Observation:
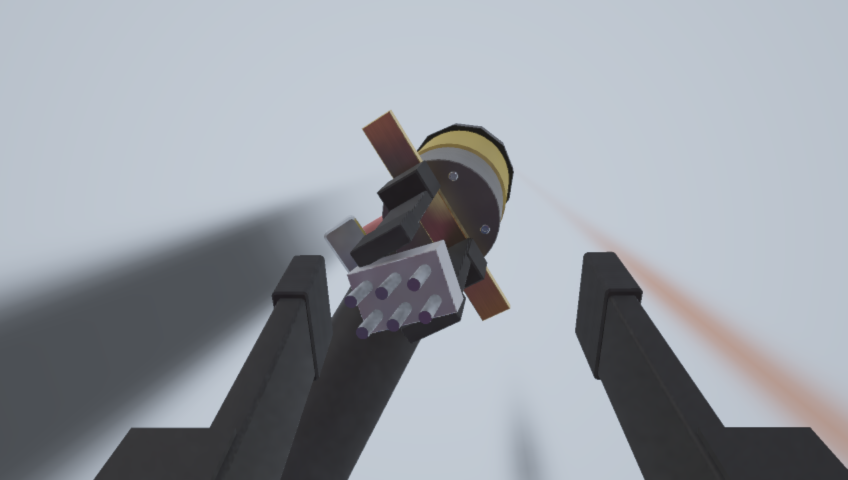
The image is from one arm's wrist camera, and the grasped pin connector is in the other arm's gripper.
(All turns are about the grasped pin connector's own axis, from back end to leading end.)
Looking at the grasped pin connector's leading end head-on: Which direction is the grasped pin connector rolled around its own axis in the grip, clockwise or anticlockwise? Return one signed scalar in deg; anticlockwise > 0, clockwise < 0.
-11.7
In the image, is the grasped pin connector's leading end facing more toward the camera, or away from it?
toward
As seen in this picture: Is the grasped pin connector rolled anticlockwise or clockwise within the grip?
clockwise
